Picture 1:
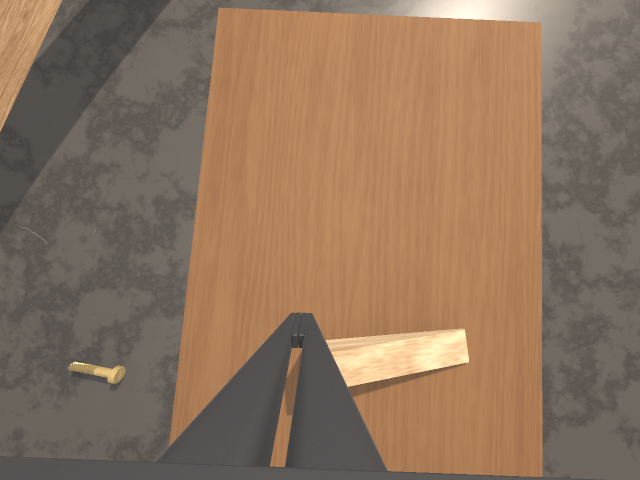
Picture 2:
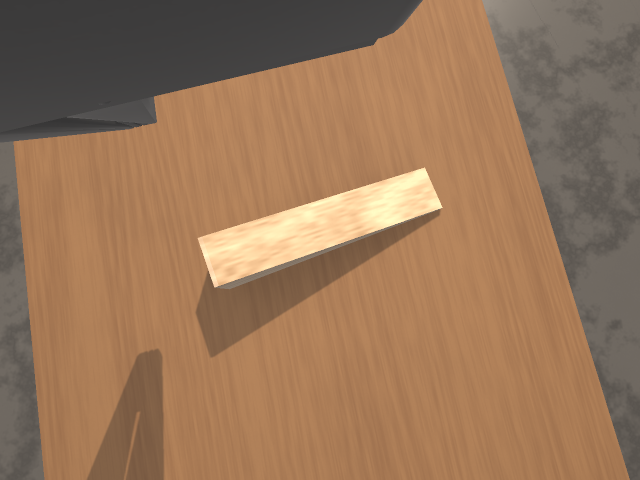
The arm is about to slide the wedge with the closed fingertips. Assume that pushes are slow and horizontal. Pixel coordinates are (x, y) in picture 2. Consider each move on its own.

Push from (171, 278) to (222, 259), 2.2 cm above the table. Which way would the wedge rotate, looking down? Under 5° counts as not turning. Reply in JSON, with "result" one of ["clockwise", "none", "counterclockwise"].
{"result": "none"}

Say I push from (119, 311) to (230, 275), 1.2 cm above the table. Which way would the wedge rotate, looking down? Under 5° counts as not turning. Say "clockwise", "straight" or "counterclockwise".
straight

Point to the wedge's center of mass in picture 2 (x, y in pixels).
(299, 235)

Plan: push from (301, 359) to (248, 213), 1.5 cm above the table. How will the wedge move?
It slides, and turns clockwise by about 30° (seen from above).

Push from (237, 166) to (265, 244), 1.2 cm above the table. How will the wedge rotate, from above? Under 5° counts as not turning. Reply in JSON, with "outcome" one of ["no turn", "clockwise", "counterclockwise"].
{"outcome": "counterclockwise"}

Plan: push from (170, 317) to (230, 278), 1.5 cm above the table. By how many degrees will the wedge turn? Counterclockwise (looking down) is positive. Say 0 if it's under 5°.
0

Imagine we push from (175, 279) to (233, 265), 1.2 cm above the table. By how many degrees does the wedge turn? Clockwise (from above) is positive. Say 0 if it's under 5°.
0

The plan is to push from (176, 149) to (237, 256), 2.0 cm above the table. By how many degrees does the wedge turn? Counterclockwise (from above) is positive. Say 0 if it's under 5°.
16

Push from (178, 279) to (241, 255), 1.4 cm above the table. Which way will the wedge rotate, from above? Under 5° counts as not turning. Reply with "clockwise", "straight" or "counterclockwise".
straight

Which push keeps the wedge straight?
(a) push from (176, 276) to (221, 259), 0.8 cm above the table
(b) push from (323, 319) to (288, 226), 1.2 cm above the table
(a)
